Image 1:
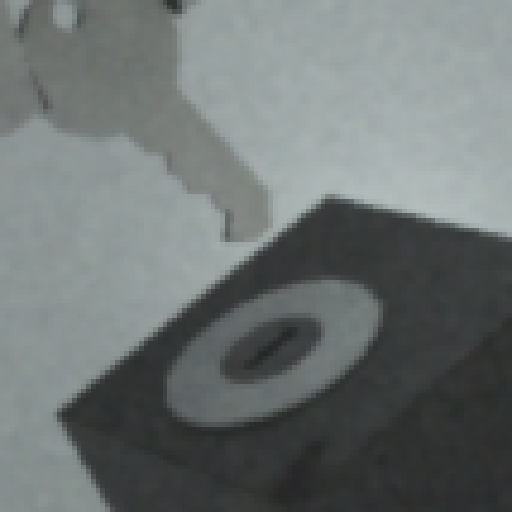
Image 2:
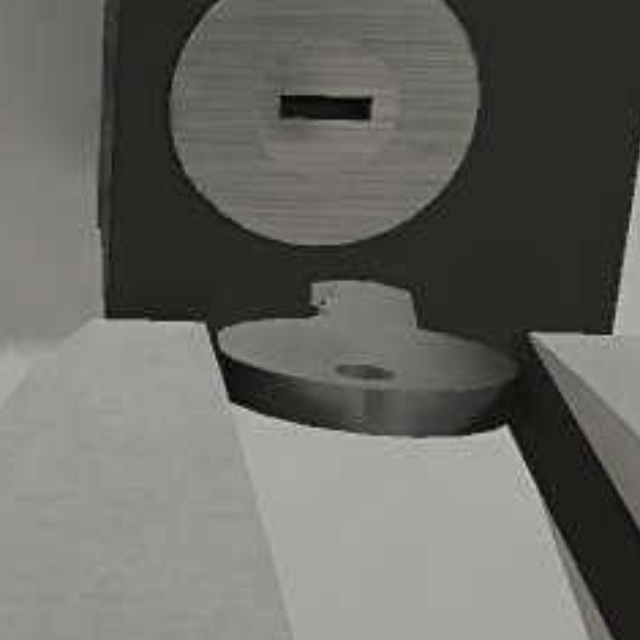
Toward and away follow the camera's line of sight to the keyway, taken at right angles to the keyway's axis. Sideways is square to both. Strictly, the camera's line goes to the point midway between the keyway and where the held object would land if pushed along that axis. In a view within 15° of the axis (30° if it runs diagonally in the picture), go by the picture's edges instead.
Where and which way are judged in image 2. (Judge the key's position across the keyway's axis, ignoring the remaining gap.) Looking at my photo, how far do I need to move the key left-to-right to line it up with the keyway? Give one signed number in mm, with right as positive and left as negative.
+3.7 mm
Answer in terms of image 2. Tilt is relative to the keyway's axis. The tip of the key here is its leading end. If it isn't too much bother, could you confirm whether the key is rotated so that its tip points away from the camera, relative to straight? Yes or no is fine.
Yes
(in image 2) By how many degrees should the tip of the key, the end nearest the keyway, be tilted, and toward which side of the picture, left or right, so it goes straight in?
3° to the left
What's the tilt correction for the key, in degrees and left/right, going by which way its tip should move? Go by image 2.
3° left
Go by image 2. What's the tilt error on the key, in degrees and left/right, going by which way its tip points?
3° right
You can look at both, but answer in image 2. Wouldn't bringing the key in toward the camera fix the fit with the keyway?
Yes
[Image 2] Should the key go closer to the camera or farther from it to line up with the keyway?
Closer
